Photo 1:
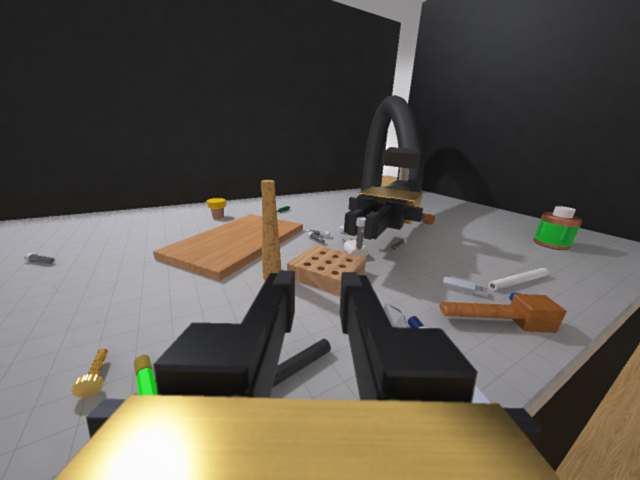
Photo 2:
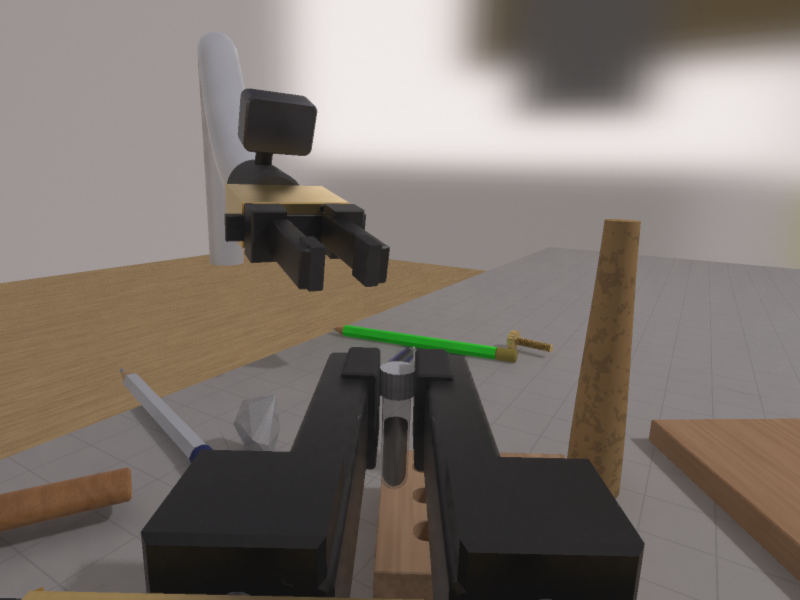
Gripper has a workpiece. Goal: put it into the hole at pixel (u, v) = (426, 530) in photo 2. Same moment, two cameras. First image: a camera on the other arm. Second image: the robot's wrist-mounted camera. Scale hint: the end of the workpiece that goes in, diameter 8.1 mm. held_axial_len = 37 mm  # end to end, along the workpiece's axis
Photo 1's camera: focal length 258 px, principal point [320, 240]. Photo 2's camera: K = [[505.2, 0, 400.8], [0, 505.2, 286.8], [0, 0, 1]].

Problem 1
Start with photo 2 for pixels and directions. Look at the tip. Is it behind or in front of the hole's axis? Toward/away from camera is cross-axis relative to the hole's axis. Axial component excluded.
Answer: in front
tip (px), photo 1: [358, 249]
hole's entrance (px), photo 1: [349, 260]
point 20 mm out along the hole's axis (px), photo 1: [350, 244]
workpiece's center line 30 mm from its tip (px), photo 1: [361, 224]
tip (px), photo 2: [393, 486]
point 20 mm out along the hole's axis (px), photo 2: [429, 470]
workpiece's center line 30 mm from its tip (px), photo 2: [397, 391]
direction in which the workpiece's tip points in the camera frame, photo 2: [-0.04, 0.98, 0.21]
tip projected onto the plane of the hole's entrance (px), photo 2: [392, 532]
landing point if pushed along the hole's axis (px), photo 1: [357, 261]
